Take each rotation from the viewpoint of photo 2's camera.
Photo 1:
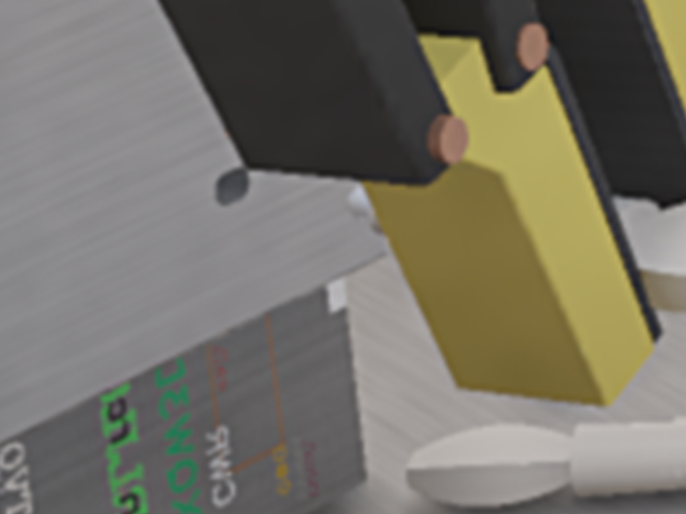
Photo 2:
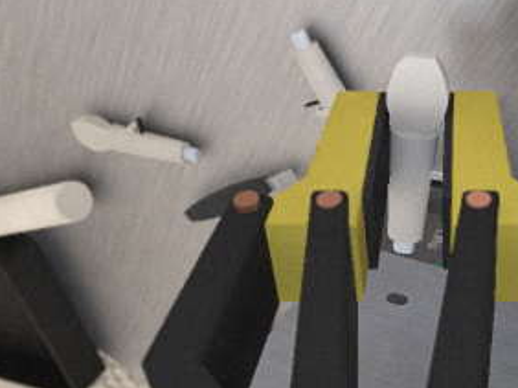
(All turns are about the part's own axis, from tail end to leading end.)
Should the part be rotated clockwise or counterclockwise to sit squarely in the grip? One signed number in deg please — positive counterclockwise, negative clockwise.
5
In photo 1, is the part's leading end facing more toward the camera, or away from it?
Away
